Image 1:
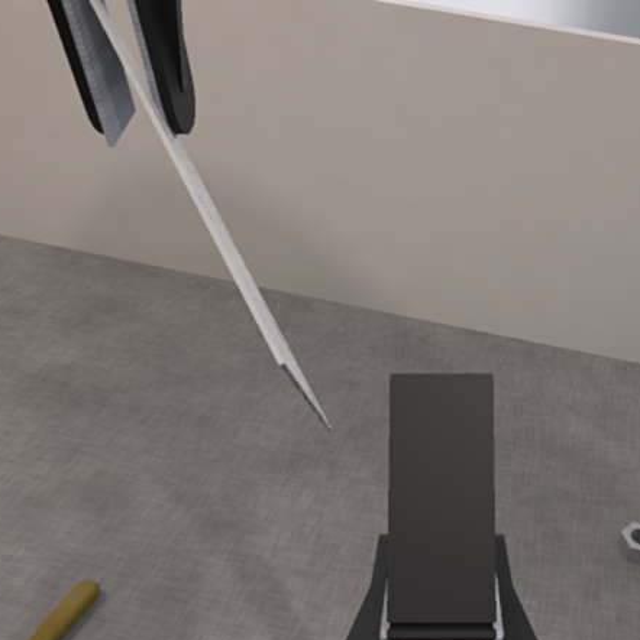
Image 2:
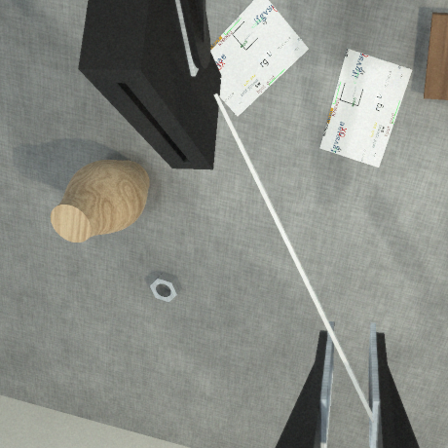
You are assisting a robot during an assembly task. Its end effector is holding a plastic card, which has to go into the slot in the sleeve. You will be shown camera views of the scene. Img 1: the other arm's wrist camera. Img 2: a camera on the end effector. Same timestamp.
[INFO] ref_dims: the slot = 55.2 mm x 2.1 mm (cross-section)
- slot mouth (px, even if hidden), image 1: (441, 422)
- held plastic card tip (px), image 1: (310, 404)
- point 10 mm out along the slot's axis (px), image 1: (441, 370)
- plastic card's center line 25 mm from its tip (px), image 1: (252, 292)
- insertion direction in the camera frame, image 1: [0.00, 0.98, -0.19]
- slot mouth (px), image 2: (159, 129)
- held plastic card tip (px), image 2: (238, 138)
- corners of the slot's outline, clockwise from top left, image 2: (117, 83), (125, 84), (190, 162), (184, 162)
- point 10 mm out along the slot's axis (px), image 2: (156, 161)
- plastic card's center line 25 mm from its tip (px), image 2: (273, 211)
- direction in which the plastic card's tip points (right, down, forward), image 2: [-0.44, -0.88, 0.19]
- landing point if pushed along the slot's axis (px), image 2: (239, 129)
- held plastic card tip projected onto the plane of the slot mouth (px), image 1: (310, 419)
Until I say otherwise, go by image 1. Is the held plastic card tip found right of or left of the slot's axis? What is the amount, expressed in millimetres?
24 mm left
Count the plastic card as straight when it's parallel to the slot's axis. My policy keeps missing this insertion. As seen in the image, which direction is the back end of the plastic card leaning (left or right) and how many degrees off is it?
Left, 28 degrees
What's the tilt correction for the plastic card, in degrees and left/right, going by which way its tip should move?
28° left
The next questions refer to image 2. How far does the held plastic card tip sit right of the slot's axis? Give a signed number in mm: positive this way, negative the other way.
23
